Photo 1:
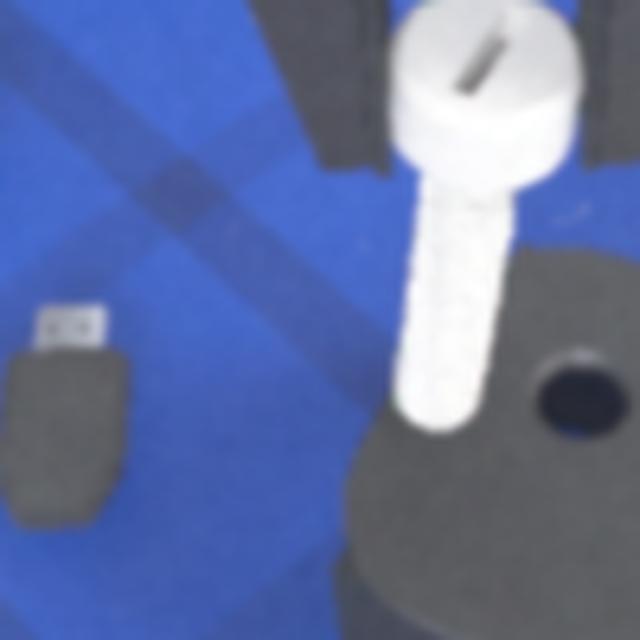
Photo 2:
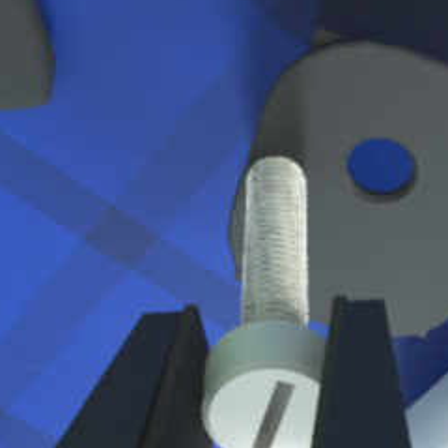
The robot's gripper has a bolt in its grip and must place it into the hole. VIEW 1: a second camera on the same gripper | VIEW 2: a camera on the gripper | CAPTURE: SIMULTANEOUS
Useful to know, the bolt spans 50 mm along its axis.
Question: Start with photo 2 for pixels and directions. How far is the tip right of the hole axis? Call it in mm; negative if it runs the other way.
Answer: -14
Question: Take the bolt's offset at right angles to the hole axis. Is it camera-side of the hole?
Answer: No.
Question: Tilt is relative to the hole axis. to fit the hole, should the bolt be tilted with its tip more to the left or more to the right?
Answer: right
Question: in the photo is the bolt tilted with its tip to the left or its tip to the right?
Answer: left
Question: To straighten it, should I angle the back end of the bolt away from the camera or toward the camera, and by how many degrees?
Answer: Away from the camera, 2 degrees
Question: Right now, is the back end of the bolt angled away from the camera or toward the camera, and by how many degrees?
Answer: Toward the camera, 2 degrees
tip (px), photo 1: [436, 394]
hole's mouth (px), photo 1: [581, 395]
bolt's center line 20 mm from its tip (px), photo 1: [455, 275]
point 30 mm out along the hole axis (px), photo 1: [597, 211]
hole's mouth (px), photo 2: [379, 170]
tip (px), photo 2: [276, 180]
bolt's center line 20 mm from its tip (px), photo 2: [275, 261]
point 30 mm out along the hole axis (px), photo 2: [368, 301]
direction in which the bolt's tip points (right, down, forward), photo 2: [-0.11, -0.65, 0.75]
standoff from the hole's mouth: 1 mm
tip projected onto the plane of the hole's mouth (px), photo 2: [276, 178]
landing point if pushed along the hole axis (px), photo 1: [437, 396]
